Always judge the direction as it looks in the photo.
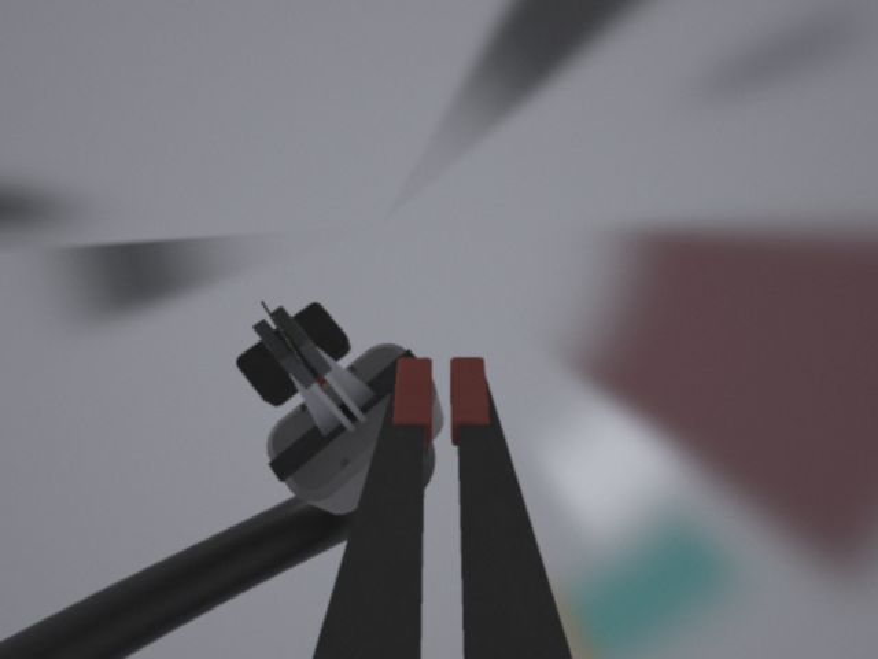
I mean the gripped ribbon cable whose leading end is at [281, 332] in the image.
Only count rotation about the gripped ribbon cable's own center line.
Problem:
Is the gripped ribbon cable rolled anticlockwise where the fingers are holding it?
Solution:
no
